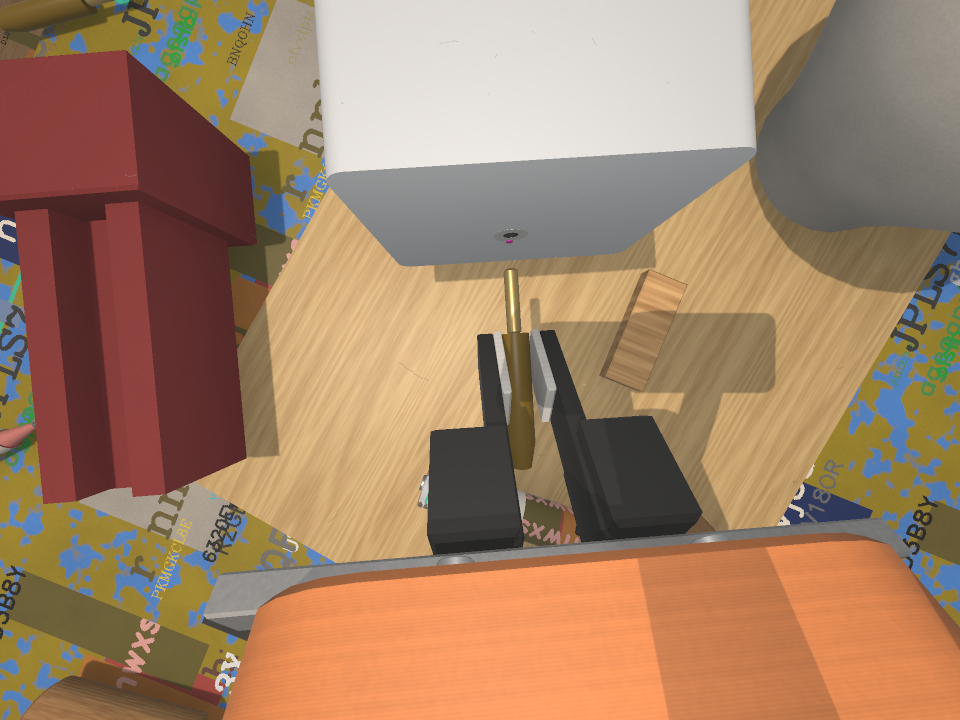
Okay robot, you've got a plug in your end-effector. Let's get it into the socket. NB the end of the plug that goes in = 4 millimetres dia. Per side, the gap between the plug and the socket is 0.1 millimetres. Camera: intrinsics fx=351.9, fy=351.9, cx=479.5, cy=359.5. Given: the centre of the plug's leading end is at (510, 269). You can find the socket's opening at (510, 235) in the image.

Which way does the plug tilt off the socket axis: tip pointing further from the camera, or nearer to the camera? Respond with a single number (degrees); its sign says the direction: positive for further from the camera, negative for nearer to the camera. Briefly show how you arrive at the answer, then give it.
If it were straight, the plug would be seen about 77° from end-on
It's seen about 77° from end-on
Its back end leans 77 - 77 = 0°
Final answer: 0

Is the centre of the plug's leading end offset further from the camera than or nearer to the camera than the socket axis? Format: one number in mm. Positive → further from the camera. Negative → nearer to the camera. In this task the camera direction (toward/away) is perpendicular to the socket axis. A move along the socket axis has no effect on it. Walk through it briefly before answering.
Tip at (510, 269), socket at (510, 235)
Gap along the axis ≈ 9.5 mm
Pushed straight in, it lands at (508, 235)
Its miss has a component of 0.4 px nearer to the camera
Scale that way ≈ 1.2 px/mm
Offset = 0.4 / 1.2 = 0.3 mm
Final answer: -0.3
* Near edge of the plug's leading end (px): (510, 268)
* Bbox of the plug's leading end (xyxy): [505, 268, 515, 270]
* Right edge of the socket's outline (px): (518, 234)
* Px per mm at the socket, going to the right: 3.6
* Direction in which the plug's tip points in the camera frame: [-0.06, -1.00, -0.01]
